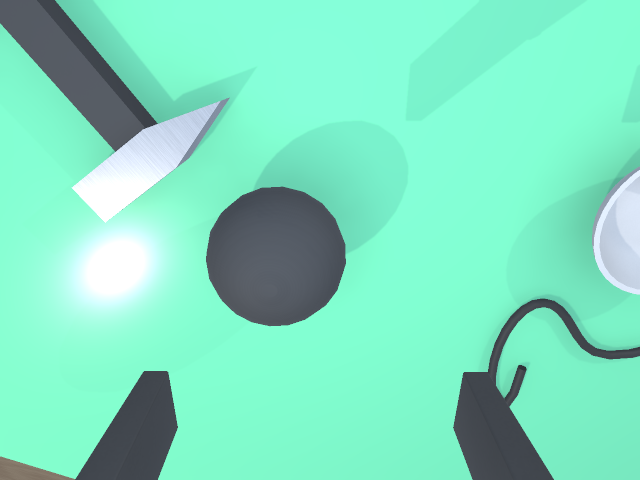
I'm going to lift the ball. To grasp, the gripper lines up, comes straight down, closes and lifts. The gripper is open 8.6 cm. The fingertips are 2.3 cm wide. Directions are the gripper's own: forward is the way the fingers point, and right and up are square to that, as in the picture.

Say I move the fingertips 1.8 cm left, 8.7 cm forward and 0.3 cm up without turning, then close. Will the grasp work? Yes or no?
Yes

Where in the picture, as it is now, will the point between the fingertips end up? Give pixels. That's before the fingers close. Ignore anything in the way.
(280, 263)

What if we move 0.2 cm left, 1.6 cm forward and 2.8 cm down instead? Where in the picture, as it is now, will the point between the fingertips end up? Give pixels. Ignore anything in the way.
(310, 427)

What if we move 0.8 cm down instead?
(315, 420)

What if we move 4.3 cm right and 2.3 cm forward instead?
(437, 352)

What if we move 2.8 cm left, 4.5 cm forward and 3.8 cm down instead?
(252, 390)

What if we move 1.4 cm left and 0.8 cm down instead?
(270, 421)

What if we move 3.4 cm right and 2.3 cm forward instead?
(412, 351)

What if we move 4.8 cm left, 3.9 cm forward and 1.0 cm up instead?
(191, 301)

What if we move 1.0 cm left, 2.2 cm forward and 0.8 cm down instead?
(287, 372)
